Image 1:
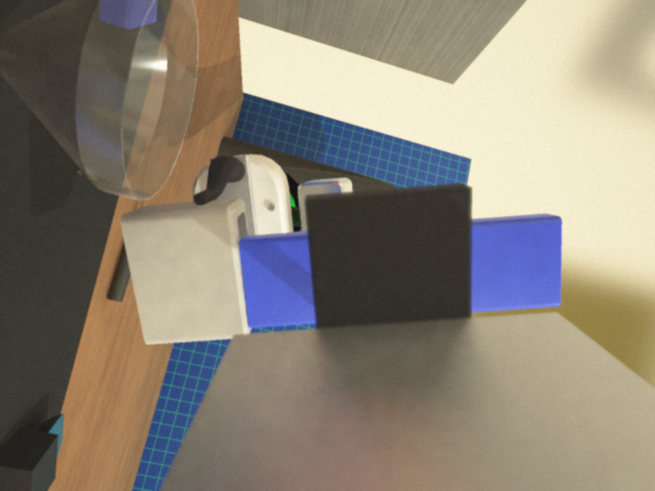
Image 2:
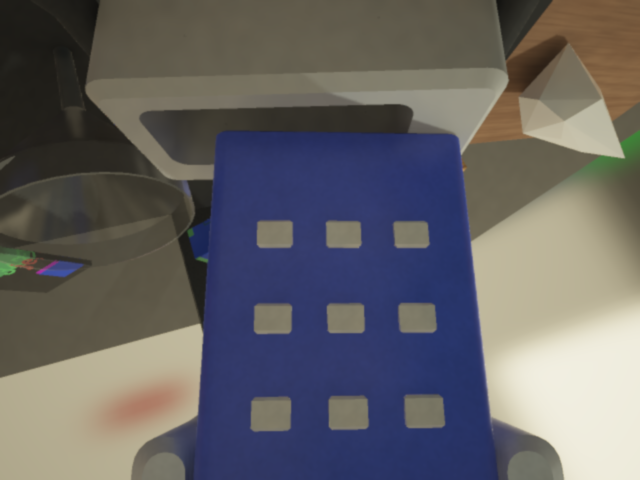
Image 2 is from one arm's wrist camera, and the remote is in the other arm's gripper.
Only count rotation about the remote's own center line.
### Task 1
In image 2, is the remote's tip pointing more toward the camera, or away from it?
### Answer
away

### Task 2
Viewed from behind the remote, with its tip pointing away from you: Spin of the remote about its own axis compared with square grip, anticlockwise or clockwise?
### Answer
clockwise

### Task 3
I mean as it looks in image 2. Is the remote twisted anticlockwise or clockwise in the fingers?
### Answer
clockwise

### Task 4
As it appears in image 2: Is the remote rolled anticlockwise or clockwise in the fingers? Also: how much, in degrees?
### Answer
clockwise, 4.4 deg
